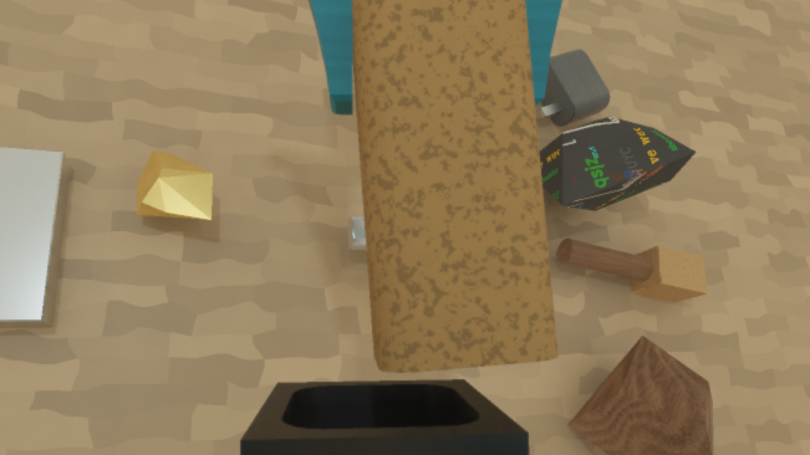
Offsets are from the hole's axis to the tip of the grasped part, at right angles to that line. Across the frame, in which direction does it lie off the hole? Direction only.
right
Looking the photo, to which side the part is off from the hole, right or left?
Right
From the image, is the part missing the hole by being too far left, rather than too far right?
No
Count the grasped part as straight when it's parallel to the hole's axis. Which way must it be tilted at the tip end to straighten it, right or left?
left
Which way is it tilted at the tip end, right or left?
right
